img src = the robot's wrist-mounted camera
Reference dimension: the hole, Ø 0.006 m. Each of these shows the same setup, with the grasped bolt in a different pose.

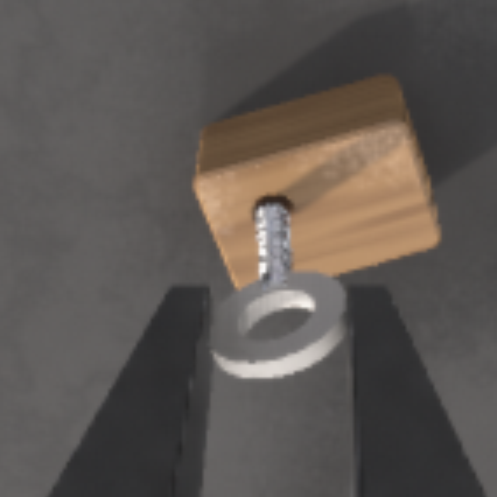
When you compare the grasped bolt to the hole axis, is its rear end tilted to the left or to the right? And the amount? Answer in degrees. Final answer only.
2.0 degrees right

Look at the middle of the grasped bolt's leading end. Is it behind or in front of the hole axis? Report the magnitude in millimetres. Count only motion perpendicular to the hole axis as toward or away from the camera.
0 mm

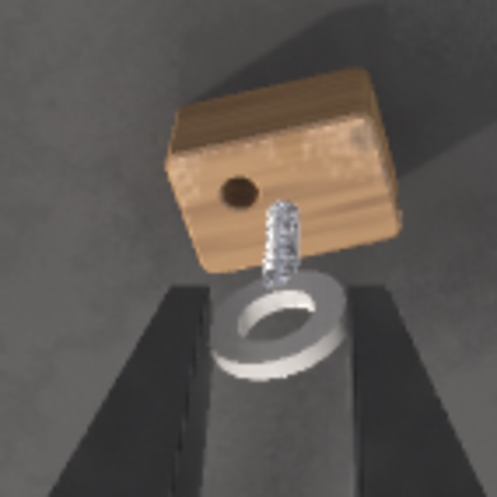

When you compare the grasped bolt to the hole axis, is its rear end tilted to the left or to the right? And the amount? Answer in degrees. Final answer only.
0.0 degrees

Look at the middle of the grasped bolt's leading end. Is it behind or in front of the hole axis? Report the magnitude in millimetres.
2 mm in front

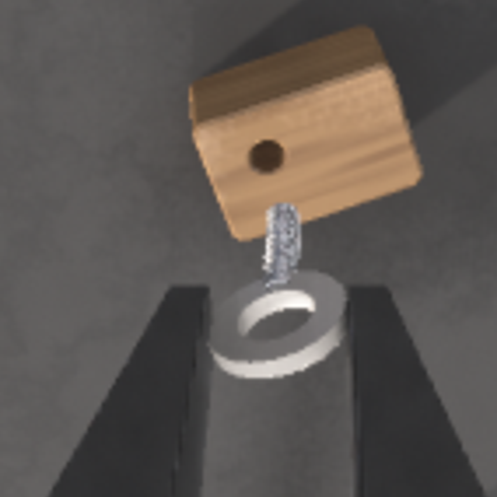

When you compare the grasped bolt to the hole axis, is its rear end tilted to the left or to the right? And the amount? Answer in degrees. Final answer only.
7.7 degrees left

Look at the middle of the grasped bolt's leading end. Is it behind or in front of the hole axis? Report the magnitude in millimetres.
2 mm behind

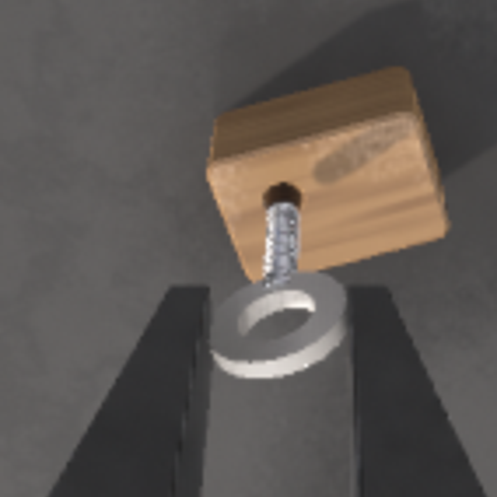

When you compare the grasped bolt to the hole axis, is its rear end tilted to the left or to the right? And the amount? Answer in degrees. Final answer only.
0.0 degrees

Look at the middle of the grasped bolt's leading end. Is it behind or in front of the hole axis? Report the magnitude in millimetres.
0 mm

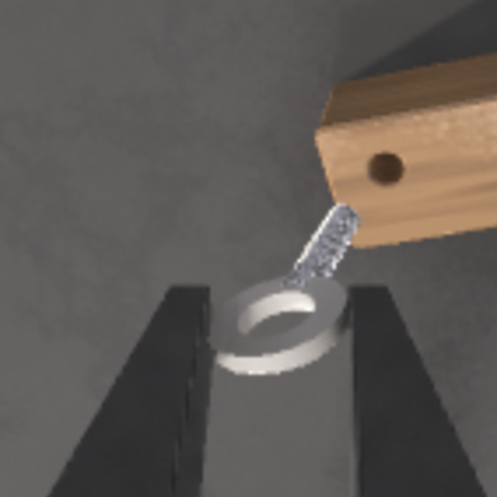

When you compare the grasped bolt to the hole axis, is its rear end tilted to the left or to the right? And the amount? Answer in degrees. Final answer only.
9.7 degrees left
